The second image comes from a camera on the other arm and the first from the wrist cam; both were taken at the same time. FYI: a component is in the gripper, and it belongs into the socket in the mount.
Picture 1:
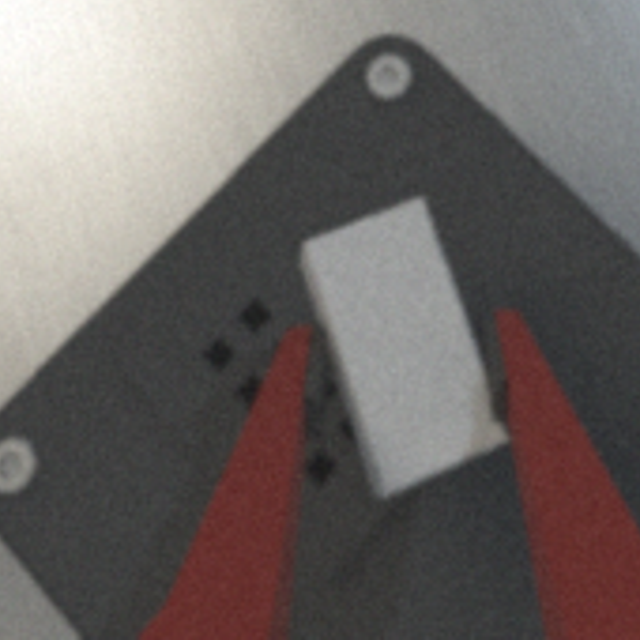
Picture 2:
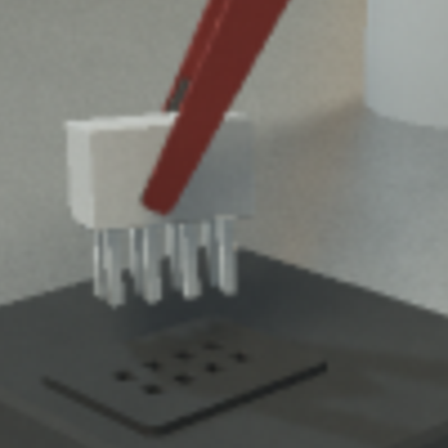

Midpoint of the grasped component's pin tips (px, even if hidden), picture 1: (385, 360)
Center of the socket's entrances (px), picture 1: (287, 390)
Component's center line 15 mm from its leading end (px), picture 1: (397, 347)
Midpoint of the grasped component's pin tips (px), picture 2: (166, 294)
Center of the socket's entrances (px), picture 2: (185, 365)
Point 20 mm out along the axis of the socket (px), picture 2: (188, 210)
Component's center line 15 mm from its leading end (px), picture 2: (160, 180)
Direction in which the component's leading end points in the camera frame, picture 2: [0.06, 0.99, 0.11]
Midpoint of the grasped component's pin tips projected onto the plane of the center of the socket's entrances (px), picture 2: (165, 333)
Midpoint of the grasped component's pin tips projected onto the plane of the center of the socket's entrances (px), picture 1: (388, 360)
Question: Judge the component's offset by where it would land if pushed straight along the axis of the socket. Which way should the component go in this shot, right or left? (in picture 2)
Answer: It should go right.
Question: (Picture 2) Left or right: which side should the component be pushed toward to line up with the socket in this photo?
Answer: right
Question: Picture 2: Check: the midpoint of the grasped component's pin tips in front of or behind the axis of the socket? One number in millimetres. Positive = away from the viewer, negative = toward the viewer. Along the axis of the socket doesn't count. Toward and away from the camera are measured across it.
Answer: +10
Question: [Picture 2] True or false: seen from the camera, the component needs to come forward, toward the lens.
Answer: True
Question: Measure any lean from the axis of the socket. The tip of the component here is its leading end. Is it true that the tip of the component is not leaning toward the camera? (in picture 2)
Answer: No
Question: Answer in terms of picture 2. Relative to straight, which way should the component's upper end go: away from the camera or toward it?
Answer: Its upper end should go toward the camera.
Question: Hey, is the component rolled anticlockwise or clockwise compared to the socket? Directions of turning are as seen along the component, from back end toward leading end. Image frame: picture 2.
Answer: Clockwise
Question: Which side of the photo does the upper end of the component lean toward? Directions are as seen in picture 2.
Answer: The left.
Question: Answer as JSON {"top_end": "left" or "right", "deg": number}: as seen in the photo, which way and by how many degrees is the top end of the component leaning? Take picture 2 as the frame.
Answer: {"top_end": "left", "deg": 4}
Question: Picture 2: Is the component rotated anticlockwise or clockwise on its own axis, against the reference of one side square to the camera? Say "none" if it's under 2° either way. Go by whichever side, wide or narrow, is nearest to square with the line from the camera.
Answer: Anticlockwise
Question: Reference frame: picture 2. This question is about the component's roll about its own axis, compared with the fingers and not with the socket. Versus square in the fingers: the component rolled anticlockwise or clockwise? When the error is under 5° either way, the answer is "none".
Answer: Anticlockwise
